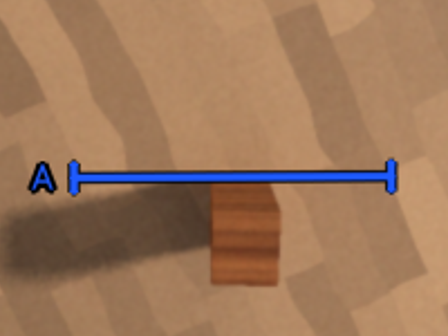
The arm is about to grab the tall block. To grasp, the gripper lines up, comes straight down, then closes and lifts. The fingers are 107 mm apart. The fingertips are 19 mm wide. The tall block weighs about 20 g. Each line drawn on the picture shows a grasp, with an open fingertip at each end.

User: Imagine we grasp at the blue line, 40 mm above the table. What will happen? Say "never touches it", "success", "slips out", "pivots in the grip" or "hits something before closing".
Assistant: success
